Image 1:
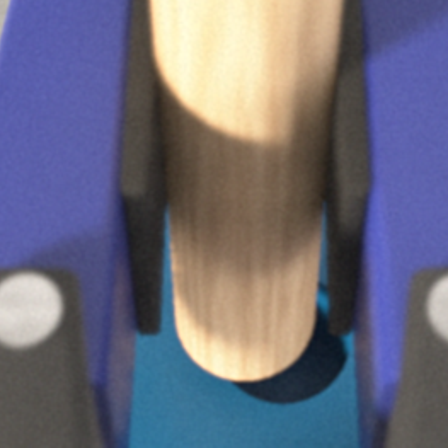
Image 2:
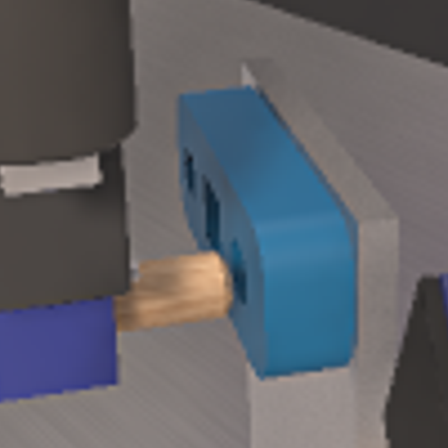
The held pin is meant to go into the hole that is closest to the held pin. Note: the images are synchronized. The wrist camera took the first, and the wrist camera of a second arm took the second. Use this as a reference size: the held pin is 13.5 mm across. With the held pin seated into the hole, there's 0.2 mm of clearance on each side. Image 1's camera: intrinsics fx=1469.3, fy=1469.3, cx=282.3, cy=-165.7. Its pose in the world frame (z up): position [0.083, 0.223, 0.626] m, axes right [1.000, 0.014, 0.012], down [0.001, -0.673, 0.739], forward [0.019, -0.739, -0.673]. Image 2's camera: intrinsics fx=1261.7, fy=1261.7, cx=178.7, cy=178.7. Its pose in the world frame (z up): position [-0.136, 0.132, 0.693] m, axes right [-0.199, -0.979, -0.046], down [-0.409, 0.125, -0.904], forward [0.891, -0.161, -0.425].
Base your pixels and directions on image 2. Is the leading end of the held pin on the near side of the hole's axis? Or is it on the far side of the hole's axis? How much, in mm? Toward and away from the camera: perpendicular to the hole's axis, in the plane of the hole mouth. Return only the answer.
3 mm to the near side
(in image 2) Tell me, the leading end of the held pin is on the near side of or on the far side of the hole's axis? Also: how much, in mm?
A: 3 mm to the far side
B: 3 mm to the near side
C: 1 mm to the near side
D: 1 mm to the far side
B
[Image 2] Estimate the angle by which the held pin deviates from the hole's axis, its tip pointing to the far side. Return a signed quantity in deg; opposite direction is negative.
0
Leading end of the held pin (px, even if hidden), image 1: x=245, y=318
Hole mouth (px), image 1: x=282, y=335
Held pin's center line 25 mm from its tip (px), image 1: x=245, y=193
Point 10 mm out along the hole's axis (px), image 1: x=284, y=291
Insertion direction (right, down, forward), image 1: [-0.02, 0.67, 0.74]
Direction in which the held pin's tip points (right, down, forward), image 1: [-0.02, 0.67, 0.74]
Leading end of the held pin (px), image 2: x=226, y=283
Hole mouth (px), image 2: x=238, y=271
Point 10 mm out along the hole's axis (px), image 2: x=191, y=278
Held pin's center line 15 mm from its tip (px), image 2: x=153, y=293
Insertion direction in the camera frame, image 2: [0.98, -0.12, 0.16]
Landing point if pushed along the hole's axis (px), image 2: x=243, y=281
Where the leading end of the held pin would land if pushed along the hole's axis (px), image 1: x=245, y=333
